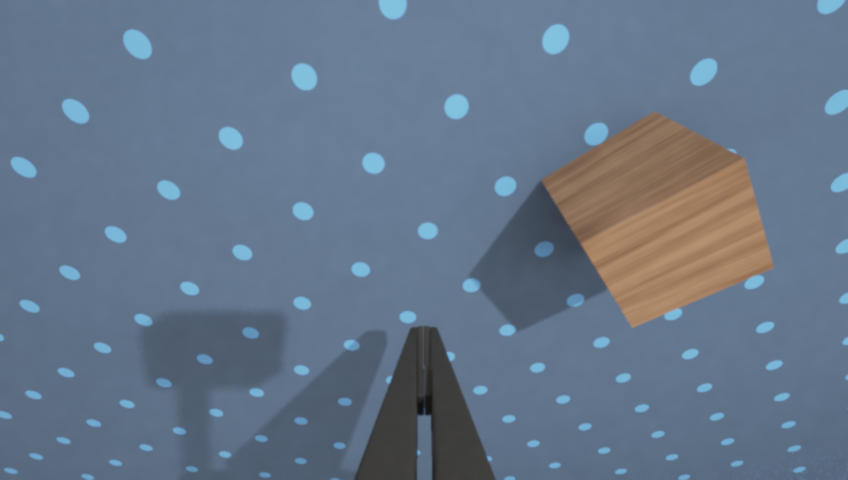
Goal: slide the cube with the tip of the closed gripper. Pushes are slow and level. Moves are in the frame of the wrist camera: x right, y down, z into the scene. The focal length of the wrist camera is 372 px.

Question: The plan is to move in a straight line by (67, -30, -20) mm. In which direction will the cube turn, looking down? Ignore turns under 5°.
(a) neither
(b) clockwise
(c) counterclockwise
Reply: a

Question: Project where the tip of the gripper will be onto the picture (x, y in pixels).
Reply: (616, 263)

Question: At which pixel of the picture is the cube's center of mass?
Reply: (643, 218)

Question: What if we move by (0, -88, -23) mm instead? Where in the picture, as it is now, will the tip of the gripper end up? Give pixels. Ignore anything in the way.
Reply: (423, 92)

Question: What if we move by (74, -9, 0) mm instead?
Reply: (609, 313)

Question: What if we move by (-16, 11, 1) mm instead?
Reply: (384, 360)

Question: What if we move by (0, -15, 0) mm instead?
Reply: (423, 297)

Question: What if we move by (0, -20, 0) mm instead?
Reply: (423, 286)
